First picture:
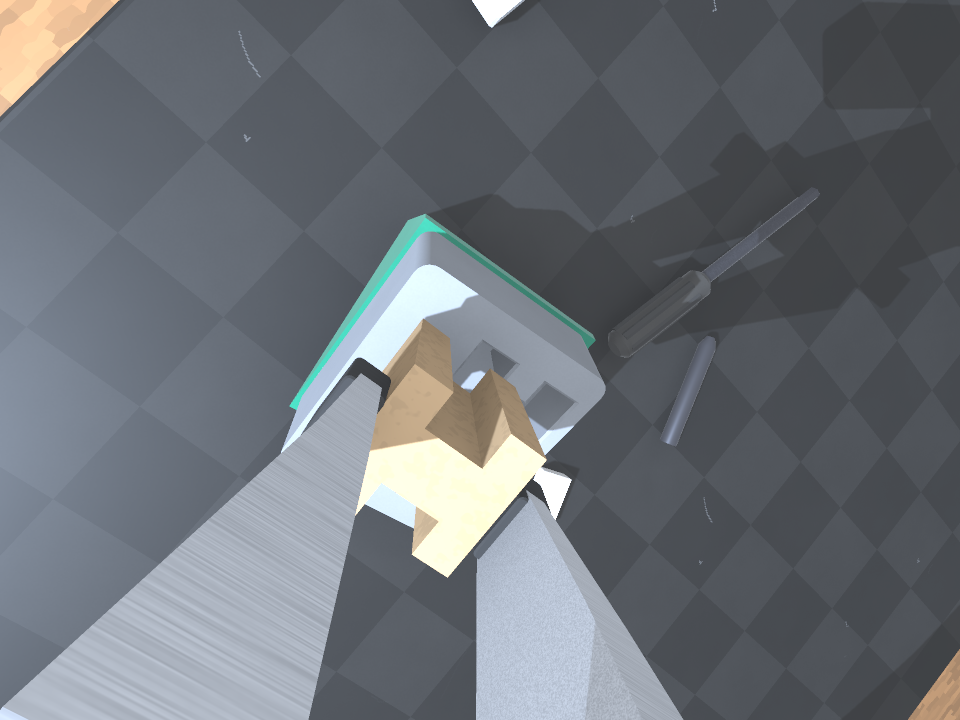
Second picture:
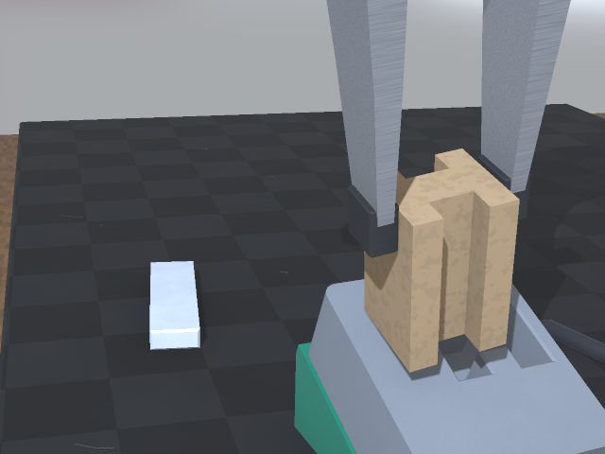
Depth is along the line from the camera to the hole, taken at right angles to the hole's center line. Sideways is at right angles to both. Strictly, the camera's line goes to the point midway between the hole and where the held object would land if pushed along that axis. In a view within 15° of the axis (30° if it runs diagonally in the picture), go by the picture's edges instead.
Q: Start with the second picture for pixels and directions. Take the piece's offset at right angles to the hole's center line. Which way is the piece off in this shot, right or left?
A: It's off to the left.
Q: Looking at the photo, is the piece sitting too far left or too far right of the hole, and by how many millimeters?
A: Too far left, 16.5 mm
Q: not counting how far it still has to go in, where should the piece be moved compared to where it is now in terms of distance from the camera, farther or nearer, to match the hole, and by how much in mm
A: farther, 18.7 mm
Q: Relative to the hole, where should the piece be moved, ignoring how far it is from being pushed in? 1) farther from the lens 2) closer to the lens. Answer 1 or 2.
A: 1
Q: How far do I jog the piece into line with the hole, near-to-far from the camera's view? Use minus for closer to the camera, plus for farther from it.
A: +18.7 mm
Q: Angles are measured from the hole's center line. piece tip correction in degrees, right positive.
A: -14.9
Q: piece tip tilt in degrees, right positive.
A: 14.9
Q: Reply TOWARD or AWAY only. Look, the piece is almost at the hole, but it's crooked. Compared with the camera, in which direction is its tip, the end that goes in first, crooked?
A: TOWARD
